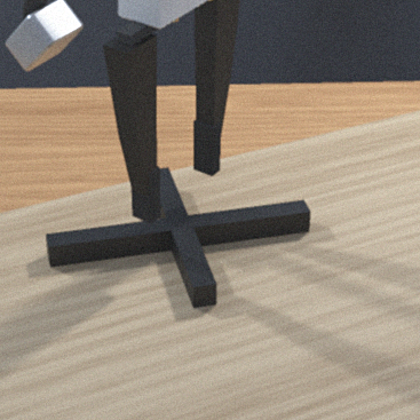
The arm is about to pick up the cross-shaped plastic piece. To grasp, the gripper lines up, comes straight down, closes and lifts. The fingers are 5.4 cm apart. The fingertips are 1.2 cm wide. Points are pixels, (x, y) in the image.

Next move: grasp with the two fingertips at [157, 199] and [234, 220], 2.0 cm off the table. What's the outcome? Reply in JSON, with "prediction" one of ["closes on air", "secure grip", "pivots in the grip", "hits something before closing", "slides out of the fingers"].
{"prediction": "closes on air"}
